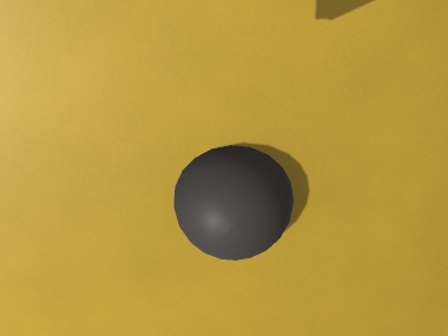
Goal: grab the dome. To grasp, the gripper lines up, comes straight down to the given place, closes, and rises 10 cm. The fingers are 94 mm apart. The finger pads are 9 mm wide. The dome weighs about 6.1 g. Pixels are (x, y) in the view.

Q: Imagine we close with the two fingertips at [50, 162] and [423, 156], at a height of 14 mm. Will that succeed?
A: No.
